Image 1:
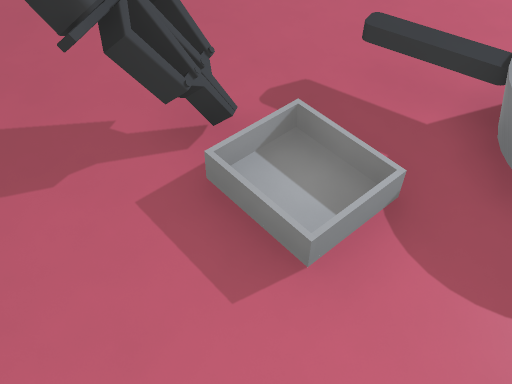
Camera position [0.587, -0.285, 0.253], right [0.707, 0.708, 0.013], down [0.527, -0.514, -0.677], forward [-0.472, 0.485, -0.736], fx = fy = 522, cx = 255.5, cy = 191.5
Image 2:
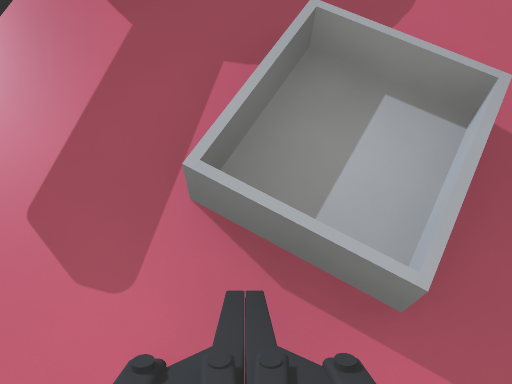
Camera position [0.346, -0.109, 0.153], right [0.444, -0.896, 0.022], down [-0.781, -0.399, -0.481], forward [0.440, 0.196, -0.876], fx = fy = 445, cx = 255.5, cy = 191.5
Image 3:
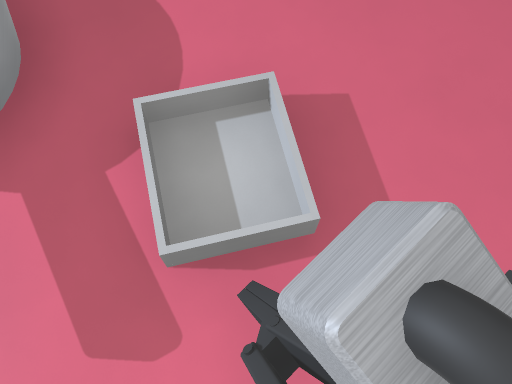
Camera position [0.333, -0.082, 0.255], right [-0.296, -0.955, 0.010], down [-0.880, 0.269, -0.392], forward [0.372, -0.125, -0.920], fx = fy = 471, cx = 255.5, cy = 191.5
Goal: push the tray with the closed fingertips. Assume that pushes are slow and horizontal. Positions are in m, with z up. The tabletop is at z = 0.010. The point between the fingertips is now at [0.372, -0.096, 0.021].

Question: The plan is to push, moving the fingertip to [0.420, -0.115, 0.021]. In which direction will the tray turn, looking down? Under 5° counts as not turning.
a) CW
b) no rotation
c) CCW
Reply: c
